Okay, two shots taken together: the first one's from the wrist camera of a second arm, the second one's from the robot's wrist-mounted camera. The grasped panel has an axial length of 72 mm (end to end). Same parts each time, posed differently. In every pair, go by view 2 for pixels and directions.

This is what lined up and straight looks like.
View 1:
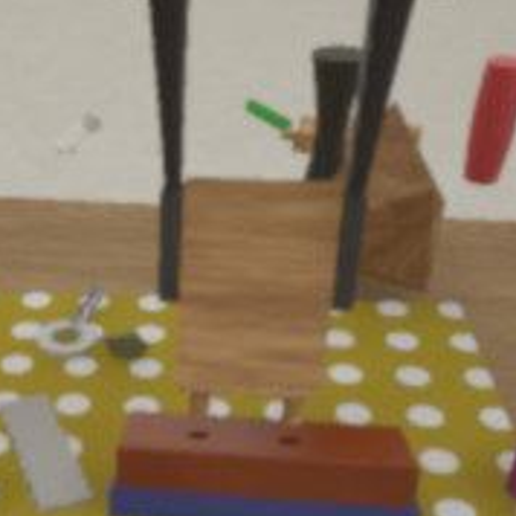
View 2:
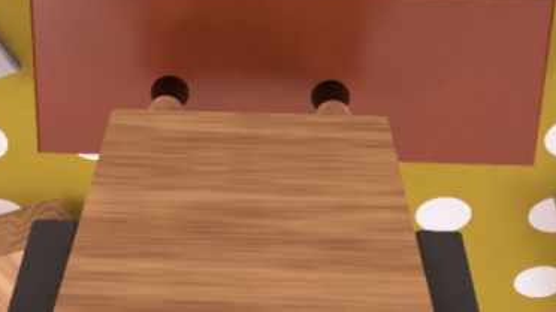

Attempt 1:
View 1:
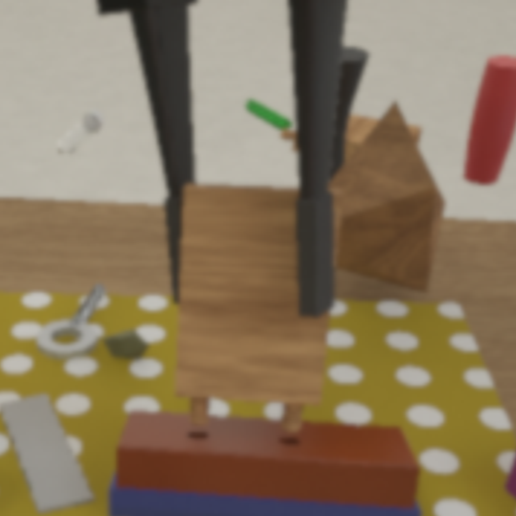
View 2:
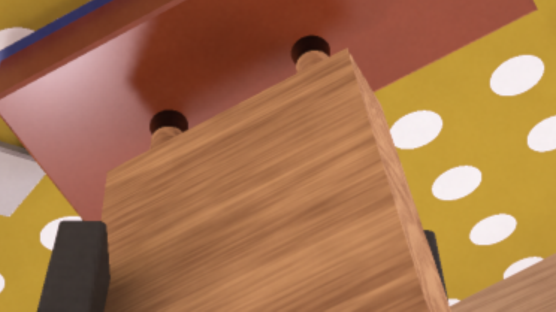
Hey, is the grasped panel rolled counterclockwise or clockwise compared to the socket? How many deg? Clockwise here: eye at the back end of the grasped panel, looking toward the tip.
0 degrees

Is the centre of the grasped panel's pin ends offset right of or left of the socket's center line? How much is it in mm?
0.0 mm

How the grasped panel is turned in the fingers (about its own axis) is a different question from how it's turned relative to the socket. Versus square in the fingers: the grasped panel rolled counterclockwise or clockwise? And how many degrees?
counterclockwise, 31 degrees

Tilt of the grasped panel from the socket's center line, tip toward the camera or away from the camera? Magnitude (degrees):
0 degrees
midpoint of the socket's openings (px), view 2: (239, 89)
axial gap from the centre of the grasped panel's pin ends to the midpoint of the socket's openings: 4.0 mm
